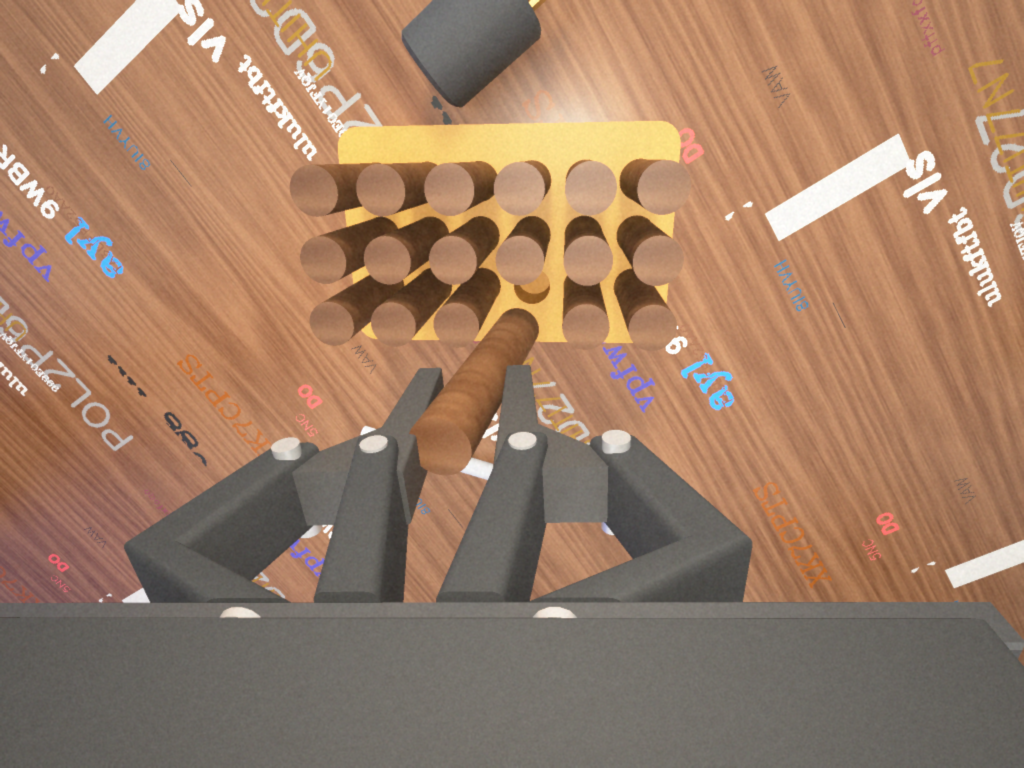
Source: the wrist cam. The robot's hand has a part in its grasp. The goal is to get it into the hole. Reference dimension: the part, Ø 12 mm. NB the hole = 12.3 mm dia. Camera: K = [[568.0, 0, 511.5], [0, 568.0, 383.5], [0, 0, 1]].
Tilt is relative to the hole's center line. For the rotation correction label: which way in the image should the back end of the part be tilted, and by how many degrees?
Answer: Right, 8°
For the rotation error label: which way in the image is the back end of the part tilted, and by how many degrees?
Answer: Left, 8°
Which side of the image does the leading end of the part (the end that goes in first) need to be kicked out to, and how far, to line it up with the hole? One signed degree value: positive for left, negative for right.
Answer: 8°
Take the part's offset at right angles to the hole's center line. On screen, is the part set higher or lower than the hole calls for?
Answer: lower
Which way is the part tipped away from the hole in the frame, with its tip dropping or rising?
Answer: rising
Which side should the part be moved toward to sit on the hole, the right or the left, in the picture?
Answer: right
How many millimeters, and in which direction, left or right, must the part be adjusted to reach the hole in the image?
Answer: 2 mm, right
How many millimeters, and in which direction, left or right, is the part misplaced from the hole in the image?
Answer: 2 mm, left
